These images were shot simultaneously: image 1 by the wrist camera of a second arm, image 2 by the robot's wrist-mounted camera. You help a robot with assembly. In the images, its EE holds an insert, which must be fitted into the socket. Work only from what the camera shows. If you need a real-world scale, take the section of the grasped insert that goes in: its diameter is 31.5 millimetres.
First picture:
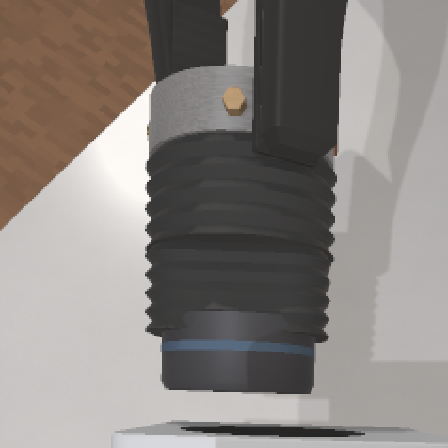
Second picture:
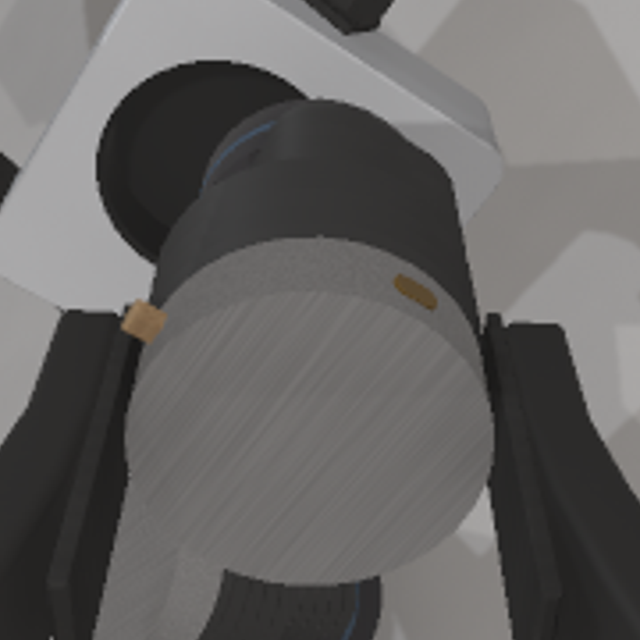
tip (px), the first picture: (238, 391)
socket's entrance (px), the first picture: (273, 430)
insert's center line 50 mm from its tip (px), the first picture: (243, 141)
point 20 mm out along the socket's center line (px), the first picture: (275, 325)
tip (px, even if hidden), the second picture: (315, 201)
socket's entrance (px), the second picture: (220, 179)
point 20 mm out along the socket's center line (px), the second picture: (208, 245)
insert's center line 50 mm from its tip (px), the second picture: (311, 417)
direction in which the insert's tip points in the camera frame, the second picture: [-0.01, -0.53, 0.85]
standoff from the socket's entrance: 7.4 mm
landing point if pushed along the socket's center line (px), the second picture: (316, 178)
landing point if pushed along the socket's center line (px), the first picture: (237, 426)
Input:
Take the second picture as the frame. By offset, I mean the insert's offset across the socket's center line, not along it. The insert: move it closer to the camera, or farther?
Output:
Farther
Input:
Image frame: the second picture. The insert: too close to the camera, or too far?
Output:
Too close
